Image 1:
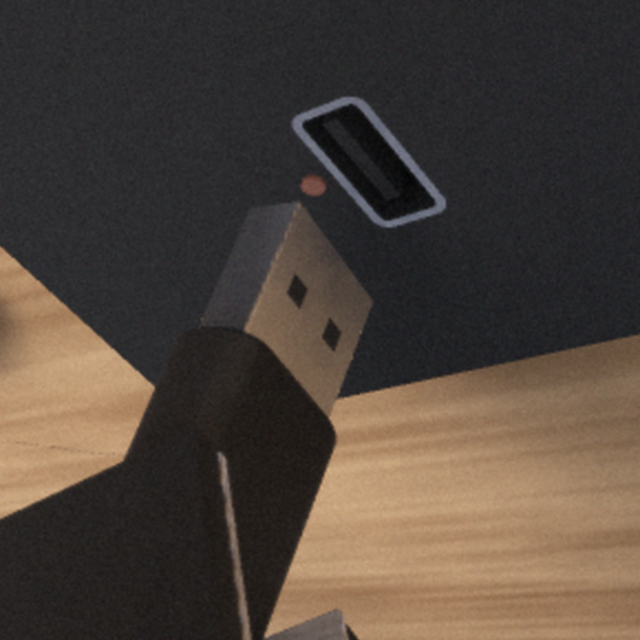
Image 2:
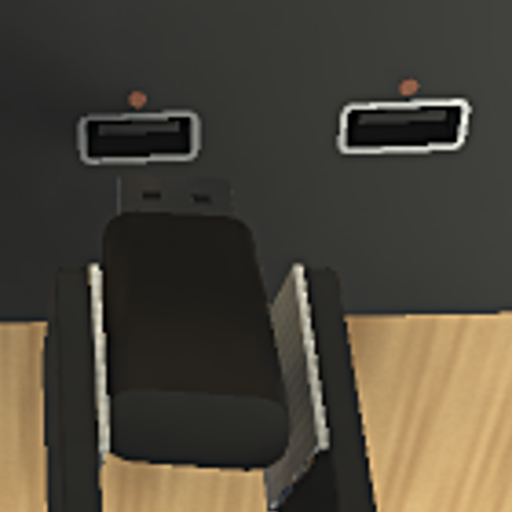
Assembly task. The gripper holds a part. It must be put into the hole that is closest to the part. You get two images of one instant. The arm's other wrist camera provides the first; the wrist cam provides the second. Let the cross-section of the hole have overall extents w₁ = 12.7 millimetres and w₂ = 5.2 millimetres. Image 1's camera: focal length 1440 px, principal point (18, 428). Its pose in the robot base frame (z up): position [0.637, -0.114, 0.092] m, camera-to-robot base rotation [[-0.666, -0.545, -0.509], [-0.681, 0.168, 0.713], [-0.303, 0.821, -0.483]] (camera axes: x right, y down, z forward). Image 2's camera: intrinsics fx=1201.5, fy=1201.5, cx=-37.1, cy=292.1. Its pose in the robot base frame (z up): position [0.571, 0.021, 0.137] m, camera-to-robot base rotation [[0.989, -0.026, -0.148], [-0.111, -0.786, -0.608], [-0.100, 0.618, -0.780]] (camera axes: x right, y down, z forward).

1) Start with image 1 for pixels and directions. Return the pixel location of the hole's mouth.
(370, 164)
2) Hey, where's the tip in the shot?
(313, 253)
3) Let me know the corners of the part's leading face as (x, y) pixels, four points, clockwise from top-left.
(249, 205), (300, 198), (375, 300), (325, 303)
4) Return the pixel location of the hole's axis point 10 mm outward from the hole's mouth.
(345, 259)
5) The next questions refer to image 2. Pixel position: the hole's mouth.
(138, 137)
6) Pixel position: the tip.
(172, 193)
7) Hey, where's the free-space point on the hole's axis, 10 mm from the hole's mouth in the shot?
(139, 183)
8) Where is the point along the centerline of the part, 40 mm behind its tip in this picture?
(191, 401)
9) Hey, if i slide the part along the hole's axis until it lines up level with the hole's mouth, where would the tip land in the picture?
(168, 136)
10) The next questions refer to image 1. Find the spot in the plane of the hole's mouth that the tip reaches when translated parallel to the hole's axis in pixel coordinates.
(345, 135)
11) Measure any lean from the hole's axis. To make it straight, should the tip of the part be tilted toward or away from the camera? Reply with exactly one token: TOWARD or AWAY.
AWAY
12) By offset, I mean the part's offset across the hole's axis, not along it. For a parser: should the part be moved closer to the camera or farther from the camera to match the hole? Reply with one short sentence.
It should be moved farther from the camera.
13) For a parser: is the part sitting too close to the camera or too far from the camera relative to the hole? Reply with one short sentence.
It is too close to the camera.
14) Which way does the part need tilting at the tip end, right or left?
Left
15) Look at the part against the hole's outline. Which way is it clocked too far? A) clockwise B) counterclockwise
A
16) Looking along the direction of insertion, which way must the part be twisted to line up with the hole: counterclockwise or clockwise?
counterclockwise
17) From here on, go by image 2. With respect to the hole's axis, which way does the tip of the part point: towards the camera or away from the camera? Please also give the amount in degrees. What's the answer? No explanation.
Away, 8 deg
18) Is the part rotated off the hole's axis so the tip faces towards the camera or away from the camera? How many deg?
Away, 8 deg
